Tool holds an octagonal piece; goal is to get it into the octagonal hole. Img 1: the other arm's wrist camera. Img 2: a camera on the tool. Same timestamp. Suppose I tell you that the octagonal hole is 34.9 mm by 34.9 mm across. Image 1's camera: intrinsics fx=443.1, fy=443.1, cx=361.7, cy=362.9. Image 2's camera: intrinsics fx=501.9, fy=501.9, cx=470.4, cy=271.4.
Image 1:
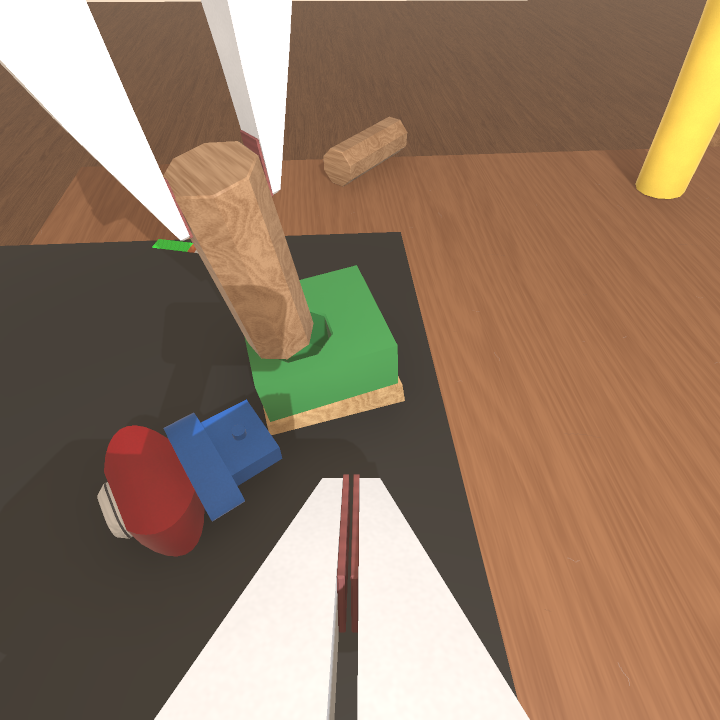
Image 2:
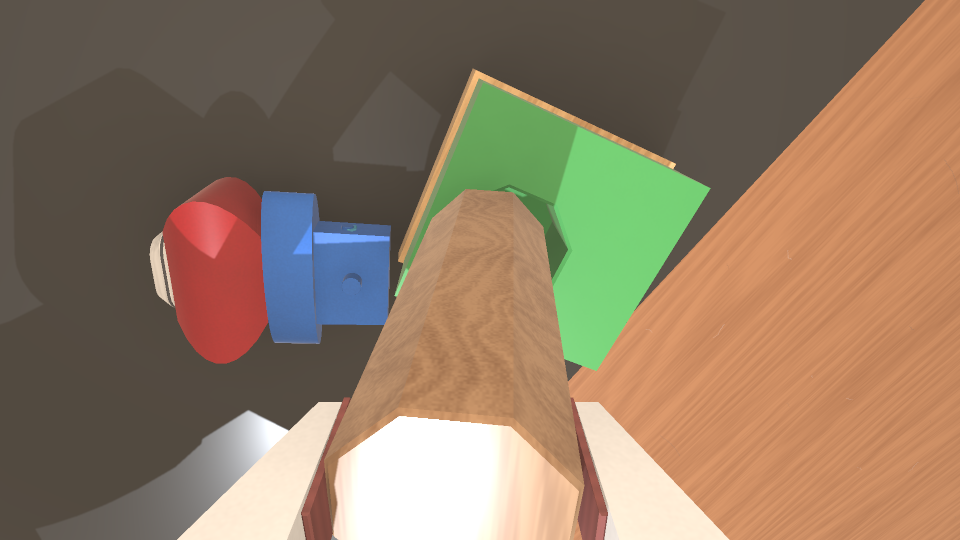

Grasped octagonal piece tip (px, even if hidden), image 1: (281, 333)
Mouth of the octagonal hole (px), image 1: (295, 333)
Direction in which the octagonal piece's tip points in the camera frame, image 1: [0.12, 0.55, 0.83]
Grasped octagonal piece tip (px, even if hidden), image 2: (485, 242)
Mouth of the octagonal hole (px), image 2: (506, 250)
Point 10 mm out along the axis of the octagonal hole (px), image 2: (509, 262)
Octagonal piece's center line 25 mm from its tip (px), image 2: (481, 280)
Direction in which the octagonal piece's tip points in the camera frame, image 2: [0.08, -0.42, 0.90]
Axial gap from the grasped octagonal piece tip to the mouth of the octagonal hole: 2 mm
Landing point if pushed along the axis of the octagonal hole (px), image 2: (485, 240)
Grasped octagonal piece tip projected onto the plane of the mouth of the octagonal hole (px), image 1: (282, 336)
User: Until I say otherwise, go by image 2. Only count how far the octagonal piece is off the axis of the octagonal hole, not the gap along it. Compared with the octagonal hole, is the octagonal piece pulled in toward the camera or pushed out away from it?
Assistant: Pulled in
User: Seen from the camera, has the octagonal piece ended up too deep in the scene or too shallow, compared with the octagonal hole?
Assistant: Too shallow
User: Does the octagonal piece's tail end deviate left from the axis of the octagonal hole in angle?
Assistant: Yes
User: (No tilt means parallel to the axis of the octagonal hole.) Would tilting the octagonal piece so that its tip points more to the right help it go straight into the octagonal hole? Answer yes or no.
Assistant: no
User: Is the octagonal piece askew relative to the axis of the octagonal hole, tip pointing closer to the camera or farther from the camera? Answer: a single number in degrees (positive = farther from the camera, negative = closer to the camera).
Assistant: -1
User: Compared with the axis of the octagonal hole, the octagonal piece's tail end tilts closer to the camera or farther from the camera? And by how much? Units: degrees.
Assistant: 1° farther
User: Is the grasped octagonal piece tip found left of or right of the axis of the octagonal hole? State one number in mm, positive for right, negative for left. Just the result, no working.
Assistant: -5
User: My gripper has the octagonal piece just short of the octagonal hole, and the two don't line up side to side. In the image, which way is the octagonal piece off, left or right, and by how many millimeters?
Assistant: Left, 5 mm
